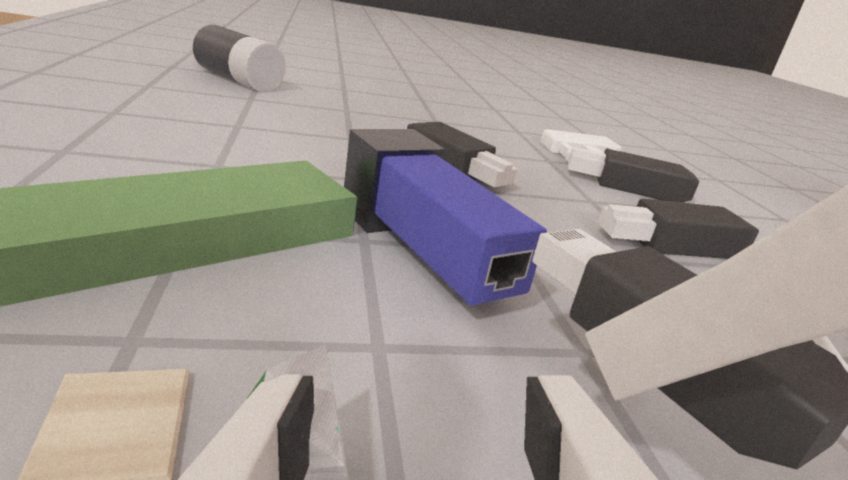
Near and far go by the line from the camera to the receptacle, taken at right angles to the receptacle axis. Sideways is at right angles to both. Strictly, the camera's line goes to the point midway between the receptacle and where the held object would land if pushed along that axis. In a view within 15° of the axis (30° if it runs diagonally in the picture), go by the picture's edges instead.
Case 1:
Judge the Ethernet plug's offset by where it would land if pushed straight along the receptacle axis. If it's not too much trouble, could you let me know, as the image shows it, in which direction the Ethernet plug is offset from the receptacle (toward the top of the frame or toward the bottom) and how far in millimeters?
Toward the top of the frame, 10.4 mm
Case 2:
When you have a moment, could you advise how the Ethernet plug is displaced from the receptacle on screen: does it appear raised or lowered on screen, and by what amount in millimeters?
Raised, 10.4 mm
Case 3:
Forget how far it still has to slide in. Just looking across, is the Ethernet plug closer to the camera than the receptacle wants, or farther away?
closer
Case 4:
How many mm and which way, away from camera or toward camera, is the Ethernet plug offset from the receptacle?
5.7 mm toward the camera.
